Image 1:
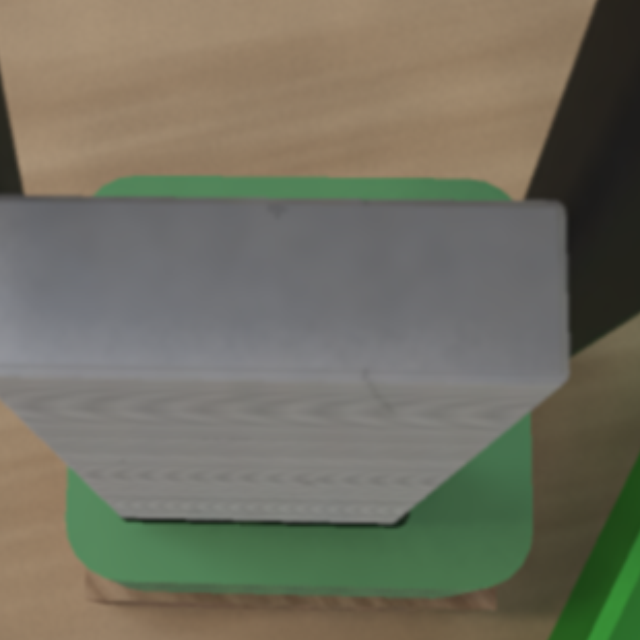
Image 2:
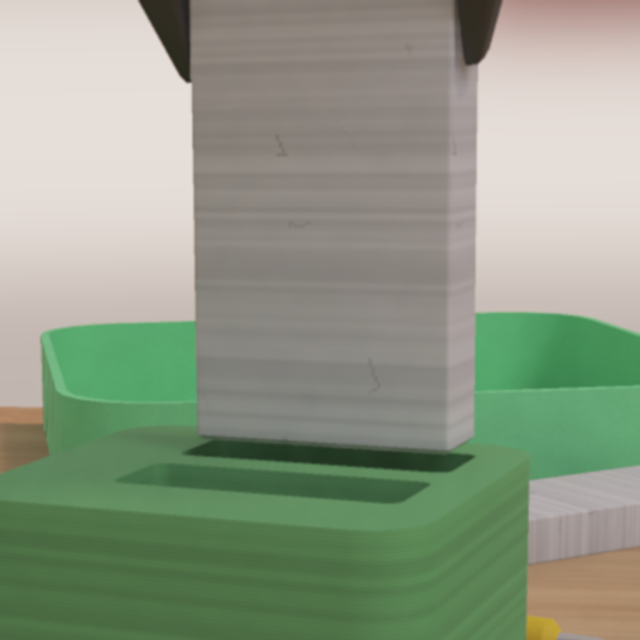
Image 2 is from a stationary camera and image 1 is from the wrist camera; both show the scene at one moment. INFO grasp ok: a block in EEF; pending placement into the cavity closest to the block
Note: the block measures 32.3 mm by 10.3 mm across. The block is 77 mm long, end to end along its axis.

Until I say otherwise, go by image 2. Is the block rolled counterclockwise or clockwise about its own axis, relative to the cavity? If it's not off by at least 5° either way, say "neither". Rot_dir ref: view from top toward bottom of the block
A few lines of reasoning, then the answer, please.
Across its bottom, its midline runs from (217, 432) to (457, 447)
Matched to the cavity, that would run from (217, 432) to (457, 447)
So it's rolled about 0°
So: neither
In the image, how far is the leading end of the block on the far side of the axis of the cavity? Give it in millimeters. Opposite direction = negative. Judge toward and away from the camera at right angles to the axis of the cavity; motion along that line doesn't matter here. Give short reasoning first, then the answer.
Bottom at (333, 440), cavity at (326, 454)
Gap along the axis ≈ 1.7 mm
Pushed straight in, it lands at (333, 453)
Its miss has a component of 0.7 px away from the camera
Scale that way ≈ 1.53 px/mm
Offset = 0.7 / 1.53 = 0.5 mm
So: 0.5
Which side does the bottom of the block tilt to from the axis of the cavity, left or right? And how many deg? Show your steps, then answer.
Bottom at (333, 440)
50 mm back along its center line: (332, 16)
If it were straight, that would be at (333, 16)
The difference has a component of 0.8 px left
At about 8.64 px/mm, that's 0.8 / 8.64 = 0.1 mm
Its top leans asin(0.1 / 50) = 0° that way
So: 0°
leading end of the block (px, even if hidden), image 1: (257, 476)
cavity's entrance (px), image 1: (263, 472)
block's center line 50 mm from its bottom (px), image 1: (262, 388)
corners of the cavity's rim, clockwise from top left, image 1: (119, 417), (409, 423), (409, 528), (116, 522)
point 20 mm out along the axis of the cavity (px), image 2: (326, 289)
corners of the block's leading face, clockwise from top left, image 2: (202, 438), (231, 426), (468, 441), (446, 454)
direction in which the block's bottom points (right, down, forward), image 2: [0.02, 0.98, 0.20]
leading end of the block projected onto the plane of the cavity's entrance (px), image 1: (257, 478)
